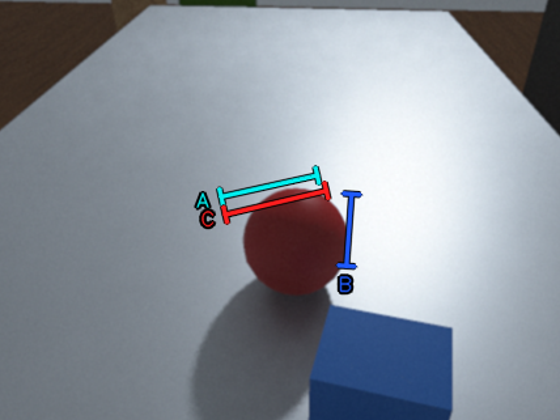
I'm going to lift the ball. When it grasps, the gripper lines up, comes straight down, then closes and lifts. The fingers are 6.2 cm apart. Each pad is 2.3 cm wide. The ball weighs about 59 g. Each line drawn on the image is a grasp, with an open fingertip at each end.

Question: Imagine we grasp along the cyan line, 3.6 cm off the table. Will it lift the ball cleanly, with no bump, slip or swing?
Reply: No
